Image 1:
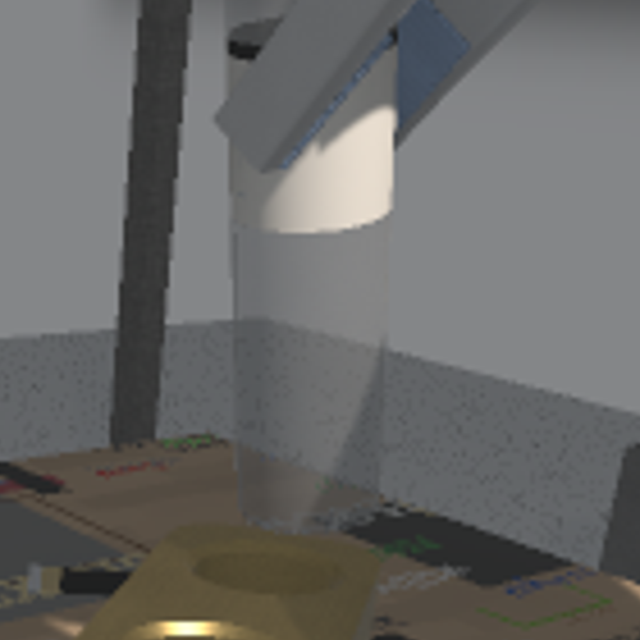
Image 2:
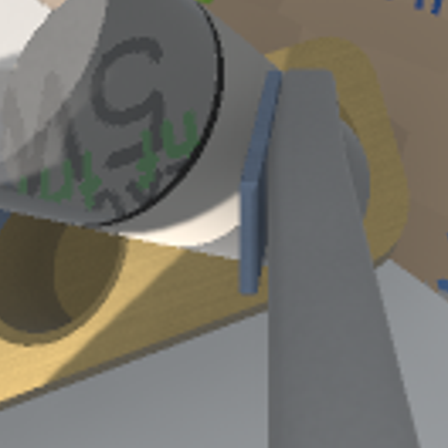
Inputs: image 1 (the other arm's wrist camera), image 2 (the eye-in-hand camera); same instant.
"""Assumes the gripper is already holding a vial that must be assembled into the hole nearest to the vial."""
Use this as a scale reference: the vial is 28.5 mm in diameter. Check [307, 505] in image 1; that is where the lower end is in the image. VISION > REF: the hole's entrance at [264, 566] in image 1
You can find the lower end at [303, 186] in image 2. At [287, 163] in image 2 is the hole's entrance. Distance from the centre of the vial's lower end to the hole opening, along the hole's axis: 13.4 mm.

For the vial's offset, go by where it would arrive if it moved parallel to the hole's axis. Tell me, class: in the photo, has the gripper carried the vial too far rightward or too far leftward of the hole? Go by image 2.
It has carried it too far rightward.
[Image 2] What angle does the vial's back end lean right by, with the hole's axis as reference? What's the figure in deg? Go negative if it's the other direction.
-12
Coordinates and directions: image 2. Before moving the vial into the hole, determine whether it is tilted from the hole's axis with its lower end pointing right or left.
right
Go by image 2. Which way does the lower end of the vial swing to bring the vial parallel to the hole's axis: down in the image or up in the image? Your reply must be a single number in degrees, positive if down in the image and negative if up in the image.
-1
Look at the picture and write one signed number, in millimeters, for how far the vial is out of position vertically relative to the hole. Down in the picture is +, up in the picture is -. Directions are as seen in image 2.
+5.8 mm
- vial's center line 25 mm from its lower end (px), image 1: [308, 389]
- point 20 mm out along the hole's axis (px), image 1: [275, 472]
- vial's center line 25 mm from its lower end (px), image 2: [266, 167]
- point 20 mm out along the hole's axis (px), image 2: [279, 149]
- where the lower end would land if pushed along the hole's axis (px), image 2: [307, 193]
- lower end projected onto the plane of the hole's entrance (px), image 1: [299, 567]
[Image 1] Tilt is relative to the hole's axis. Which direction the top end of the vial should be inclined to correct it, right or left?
It should be inclined to the right.
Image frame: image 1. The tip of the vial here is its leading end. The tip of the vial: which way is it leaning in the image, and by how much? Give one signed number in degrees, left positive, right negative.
-6°
